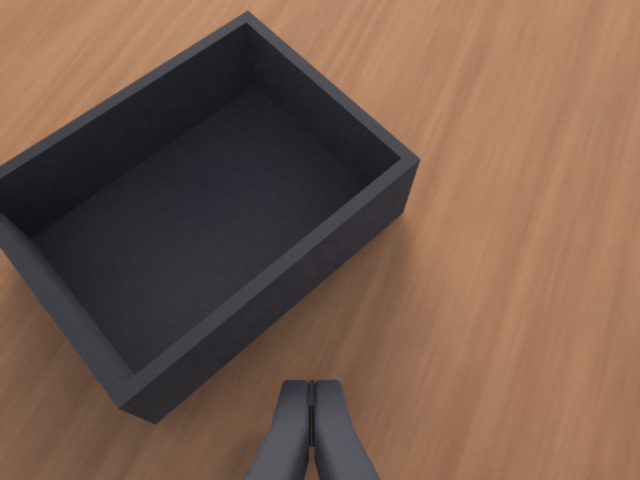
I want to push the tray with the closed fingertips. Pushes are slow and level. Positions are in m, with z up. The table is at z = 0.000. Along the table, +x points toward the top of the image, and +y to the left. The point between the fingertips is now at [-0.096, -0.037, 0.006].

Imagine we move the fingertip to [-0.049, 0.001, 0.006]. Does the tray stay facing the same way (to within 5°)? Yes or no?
No

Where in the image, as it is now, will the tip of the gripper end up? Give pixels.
[198, 254]

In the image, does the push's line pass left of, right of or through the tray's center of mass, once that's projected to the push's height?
Left of it
